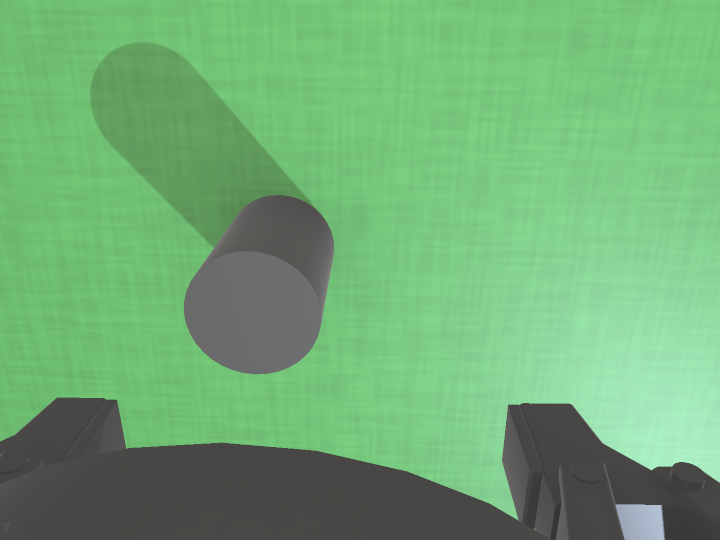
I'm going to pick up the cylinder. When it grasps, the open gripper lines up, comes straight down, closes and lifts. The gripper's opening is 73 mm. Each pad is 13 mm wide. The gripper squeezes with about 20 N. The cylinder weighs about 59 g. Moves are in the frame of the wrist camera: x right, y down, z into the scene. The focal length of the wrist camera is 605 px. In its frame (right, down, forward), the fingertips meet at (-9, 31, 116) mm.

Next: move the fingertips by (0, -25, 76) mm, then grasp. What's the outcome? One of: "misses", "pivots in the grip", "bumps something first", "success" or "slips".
bumps something first

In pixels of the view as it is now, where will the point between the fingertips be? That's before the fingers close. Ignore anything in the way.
(331, 287)
